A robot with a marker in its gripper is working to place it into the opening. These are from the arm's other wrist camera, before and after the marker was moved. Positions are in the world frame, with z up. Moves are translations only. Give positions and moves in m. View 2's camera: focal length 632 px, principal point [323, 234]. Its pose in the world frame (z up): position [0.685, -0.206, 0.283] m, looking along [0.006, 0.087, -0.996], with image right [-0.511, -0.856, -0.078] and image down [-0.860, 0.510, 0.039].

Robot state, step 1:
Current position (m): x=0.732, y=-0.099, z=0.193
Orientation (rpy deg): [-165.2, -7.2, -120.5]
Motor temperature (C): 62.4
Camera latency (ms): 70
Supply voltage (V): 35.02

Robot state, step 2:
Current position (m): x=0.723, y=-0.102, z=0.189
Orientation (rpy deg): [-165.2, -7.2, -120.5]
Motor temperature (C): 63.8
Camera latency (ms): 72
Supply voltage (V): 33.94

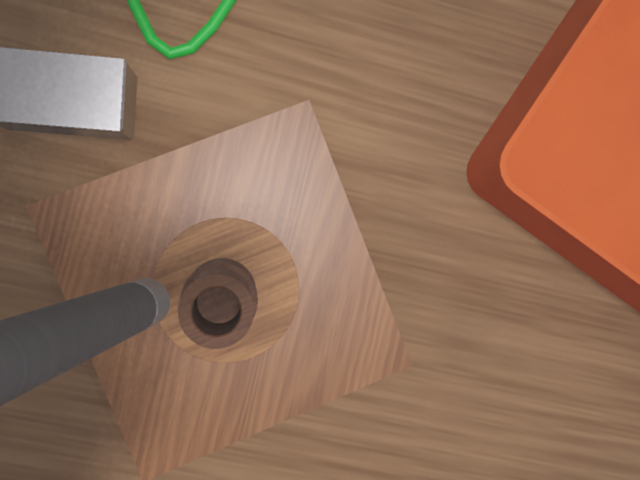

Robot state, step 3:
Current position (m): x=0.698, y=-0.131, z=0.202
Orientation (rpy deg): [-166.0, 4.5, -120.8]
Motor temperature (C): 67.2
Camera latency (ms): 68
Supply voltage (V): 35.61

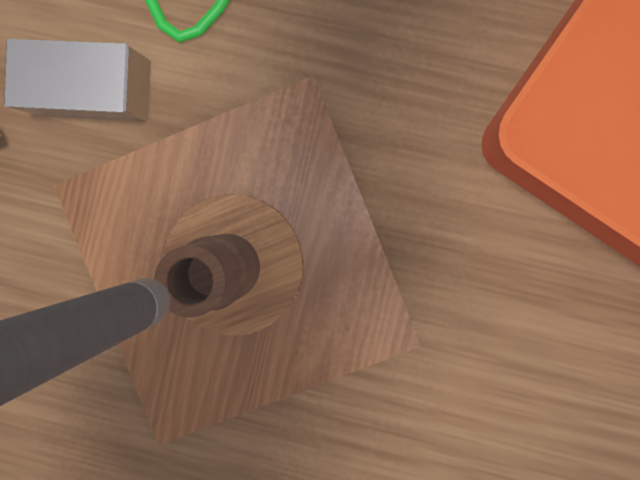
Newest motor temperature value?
67.2 C

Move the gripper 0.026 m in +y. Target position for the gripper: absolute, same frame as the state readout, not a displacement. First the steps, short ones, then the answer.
Now at x=0.698, y=-0.131, z=0.202
Move by x=0.000, y=0.026, z=0.000
x: 0.698 + 0.000 = 0.698
y: -0.131 + 0.026 = -0.105
z: 0.202 + 0.000 = 0.202
Answer: x=0.698, y=-0.105, z=0.202

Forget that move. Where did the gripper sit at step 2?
x=0.723, y=-0.102, z=0.189

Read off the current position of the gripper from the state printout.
x=0.698, y=-0.131, z=0.202
